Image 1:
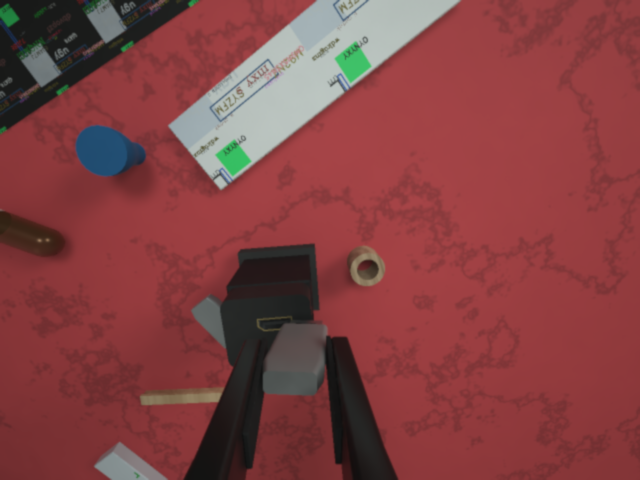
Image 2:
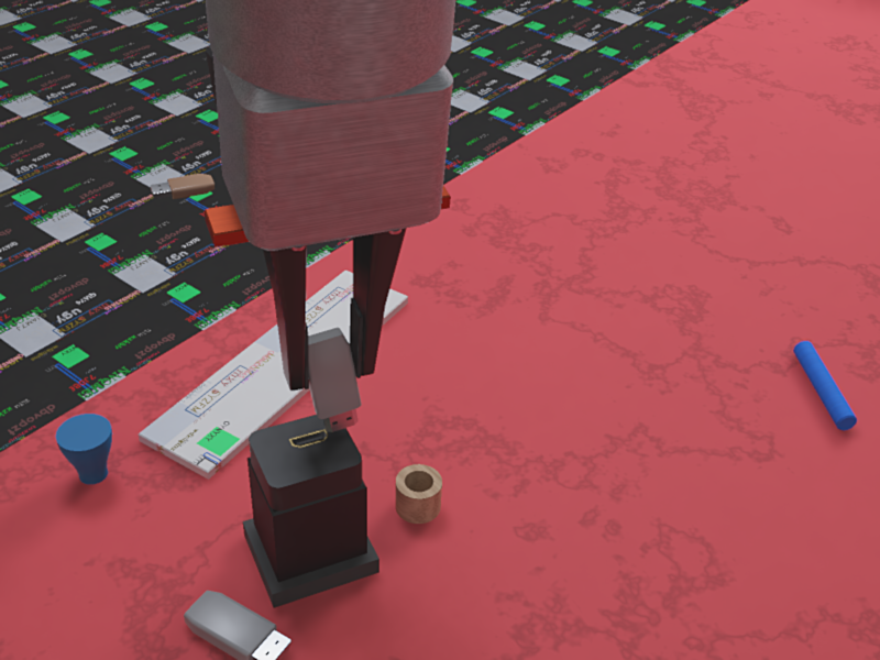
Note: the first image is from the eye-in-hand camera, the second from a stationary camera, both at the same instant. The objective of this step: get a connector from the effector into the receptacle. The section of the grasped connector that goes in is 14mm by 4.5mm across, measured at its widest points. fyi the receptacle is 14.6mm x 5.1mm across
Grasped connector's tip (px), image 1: (307, 325)
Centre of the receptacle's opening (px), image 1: (275, 323)
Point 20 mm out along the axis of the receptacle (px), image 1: (269, 351)
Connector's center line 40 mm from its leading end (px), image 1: (292, 374)
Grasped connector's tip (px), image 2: (342, 426)
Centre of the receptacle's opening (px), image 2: (309, 439)
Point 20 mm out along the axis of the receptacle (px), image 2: (307, 403)
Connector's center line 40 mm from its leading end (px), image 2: (324, 345)
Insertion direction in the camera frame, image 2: [-0.04, 0.78, 0.62]
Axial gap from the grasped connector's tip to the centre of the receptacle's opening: 2.7 mm
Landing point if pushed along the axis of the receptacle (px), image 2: (342, 430)
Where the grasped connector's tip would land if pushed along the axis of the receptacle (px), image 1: (307, 322)
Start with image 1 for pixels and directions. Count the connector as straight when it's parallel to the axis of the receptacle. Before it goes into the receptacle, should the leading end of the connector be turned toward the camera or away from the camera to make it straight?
toward
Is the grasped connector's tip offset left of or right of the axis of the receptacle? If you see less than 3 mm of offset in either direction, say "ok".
Right
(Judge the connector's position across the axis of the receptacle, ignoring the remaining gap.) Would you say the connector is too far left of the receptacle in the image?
No
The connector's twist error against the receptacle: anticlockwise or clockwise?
The twist error is clockwise.
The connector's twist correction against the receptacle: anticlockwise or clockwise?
The twist correction is anticlockwise.
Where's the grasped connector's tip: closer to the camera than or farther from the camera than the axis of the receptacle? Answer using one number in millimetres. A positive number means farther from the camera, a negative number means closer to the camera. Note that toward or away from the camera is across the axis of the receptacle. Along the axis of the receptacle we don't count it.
-2.1
